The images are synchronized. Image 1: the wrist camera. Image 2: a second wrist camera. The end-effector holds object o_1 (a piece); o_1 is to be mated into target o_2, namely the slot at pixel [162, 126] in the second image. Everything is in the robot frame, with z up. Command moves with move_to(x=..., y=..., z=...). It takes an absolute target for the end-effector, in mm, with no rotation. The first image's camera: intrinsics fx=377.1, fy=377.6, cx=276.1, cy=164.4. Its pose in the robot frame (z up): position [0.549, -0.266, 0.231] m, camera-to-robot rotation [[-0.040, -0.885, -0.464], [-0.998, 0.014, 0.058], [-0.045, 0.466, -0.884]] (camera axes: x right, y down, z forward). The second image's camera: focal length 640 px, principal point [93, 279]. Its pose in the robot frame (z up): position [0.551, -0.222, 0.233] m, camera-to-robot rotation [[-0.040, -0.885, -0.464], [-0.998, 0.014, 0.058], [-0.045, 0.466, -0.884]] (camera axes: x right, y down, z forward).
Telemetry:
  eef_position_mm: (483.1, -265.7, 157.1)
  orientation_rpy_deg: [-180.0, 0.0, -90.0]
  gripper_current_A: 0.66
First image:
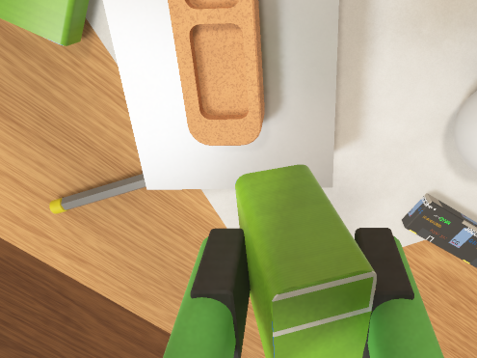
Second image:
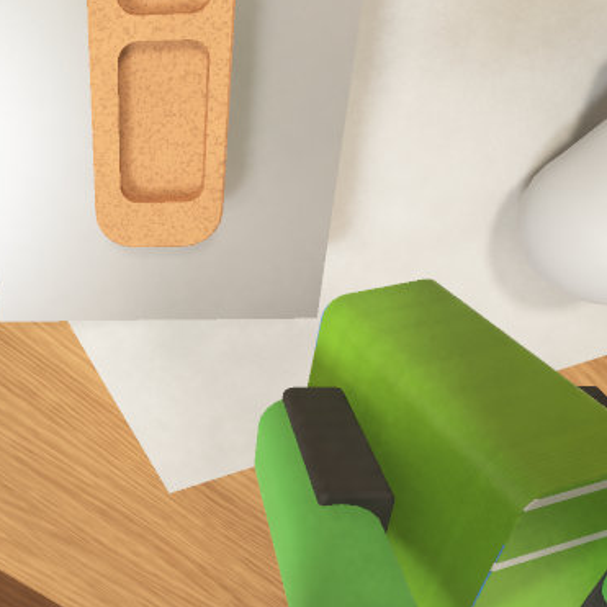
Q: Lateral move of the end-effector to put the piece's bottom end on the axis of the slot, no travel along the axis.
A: move_to(x=505.5, y=-237.8, z=157.1)
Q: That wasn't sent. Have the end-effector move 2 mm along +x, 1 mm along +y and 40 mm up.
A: move_to(x=485.1, y=-264.7, z=197.1)
